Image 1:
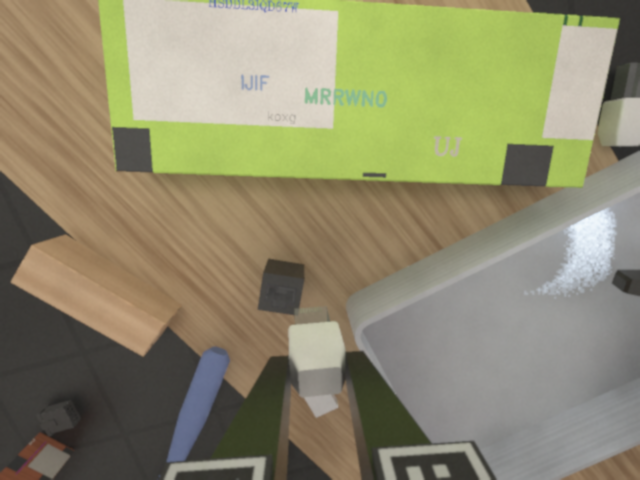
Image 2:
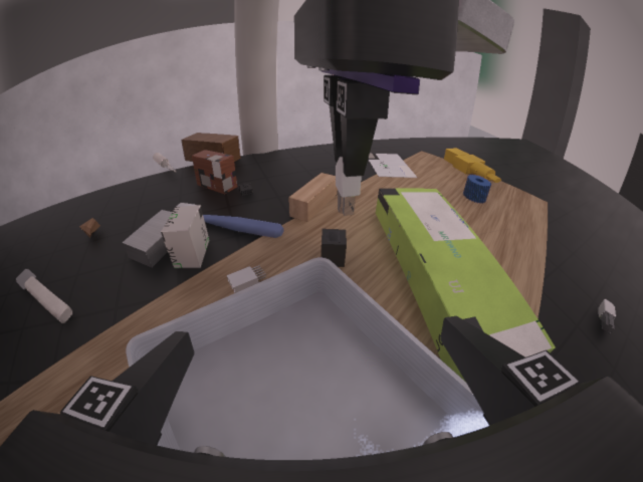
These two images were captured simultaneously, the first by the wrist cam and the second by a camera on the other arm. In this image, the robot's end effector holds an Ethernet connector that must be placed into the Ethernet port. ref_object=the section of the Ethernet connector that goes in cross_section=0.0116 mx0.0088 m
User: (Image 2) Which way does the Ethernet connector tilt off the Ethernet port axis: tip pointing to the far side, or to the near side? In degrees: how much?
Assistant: 3.4° to the far side

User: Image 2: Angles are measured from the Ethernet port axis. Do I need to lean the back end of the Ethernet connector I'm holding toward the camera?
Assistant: No.

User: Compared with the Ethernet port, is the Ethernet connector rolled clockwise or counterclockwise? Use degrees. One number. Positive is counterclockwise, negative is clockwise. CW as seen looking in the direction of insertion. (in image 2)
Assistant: 13.0

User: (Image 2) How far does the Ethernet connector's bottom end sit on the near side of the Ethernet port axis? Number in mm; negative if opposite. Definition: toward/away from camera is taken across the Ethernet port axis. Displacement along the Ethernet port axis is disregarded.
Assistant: 11.5

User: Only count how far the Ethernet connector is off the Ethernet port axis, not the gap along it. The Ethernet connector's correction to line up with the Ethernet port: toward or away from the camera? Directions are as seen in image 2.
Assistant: Away

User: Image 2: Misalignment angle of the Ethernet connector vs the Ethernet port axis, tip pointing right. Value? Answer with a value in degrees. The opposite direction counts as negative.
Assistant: 2.1

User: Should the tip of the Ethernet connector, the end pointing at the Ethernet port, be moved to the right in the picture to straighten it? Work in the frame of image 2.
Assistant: No

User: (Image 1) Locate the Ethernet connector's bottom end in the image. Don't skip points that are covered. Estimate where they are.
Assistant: (310, 315)

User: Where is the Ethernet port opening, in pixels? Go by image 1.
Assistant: (280, 294)

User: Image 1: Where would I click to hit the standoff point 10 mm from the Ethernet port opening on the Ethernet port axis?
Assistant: (279, 304)

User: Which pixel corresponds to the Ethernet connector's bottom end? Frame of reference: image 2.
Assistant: (346, 210)

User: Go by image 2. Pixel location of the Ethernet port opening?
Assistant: (334, 236)

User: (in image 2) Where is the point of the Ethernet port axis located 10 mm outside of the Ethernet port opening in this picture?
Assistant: (334, 225)

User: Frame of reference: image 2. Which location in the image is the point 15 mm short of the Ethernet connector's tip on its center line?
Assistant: (347, 190)

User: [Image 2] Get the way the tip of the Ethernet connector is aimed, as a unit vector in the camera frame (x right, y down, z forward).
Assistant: [0.02, 0.76, 0.65]

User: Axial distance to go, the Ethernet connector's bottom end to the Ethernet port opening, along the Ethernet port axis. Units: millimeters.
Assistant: 29.9 mm

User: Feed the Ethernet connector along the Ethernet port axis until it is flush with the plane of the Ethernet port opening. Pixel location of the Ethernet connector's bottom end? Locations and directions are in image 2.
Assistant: (343, 246)

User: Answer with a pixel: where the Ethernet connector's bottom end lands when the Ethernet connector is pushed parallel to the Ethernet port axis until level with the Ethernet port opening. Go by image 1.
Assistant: (309, 285)

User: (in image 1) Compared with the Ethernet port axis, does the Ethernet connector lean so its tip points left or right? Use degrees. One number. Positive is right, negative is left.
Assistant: -3.0

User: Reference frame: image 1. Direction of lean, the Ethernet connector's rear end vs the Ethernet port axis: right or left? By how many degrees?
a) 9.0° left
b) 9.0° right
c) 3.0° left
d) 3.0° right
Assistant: d

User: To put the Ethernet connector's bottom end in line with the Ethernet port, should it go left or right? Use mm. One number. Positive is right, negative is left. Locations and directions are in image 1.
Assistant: -12.5
